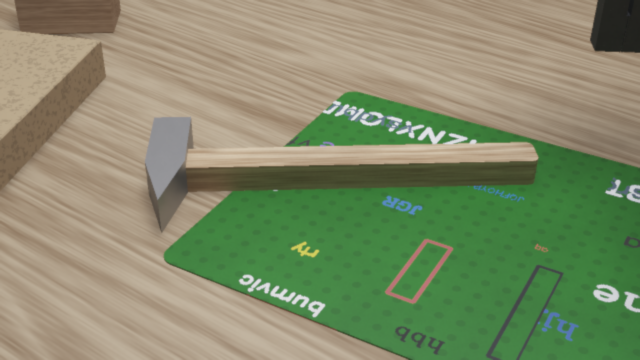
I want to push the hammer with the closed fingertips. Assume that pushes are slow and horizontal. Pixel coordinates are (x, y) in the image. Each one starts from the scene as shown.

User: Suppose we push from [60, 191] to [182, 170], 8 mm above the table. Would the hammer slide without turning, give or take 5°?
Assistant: Yes

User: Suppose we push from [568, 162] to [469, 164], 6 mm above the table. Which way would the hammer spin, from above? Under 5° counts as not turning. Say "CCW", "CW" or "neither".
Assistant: neither

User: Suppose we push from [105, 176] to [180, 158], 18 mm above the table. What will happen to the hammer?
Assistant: It slides along with almost no turn.

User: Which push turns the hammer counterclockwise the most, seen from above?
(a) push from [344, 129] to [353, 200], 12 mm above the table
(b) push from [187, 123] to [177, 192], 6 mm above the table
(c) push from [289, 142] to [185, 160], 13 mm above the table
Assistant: (b)

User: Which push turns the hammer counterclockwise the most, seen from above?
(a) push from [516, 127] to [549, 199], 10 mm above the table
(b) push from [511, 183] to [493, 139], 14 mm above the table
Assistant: (b)
